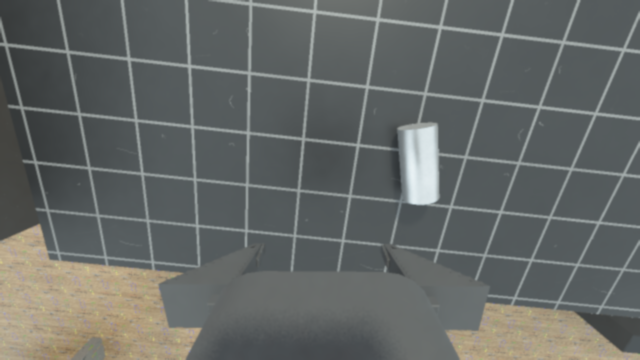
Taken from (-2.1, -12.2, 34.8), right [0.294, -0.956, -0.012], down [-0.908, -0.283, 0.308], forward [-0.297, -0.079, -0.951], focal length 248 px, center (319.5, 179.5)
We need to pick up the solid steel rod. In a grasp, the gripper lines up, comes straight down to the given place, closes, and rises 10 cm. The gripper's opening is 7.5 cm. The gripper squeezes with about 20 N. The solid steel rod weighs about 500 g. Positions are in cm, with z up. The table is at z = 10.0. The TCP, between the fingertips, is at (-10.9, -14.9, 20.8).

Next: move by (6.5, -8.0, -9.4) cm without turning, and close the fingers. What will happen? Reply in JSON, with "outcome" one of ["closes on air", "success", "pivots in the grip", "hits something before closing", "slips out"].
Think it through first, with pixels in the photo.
Open fingertips: (383, 158) and (462, 158)
Their height above the table: 1.5 cm
Way in: clear.
The fingers overlap it by 2.0 cm from their tips.
Width at the pads: 3.4 cm
Once gripped, the pads press on it about 5° from head-on.
Weight: about 500 g
Center of mass: (418, 163), 0.4 cm horizontally from the middle of where it's gripped
The pads can hold that.
Answer: {"outcome": "success"}

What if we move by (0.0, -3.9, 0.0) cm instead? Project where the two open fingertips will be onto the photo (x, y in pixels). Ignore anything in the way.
(322, 262) and (436, 263)

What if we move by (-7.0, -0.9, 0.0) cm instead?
(255, 328) and (356, 329)

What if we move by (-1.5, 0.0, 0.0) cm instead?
(260, 265) and (372, 266)

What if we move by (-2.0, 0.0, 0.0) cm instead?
(258, 272) and (369, 272)

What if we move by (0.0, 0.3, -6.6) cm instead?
(278, 205) and (361, 205)

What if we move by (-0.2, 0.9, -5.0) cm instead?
(267, 212) and (355, 213)

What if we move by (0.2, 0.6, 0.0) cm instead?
(257, 242) and (372, 243)

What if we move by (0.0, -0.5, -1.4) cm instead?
(277, 238) and (383, 238)
